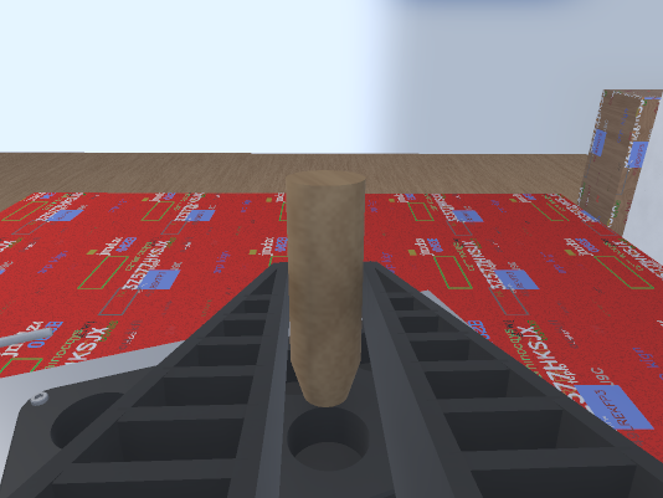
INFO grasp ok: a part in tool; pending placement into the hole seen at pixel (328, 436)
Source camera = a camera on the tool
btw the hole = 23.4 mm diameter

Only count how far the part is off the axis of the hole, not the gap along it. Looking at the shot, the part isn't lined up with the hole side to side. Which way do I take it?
Right
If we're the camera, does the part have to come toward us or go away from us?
toward us
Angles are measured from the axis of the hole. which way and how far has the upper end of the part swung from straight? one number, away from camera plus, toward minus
+5°
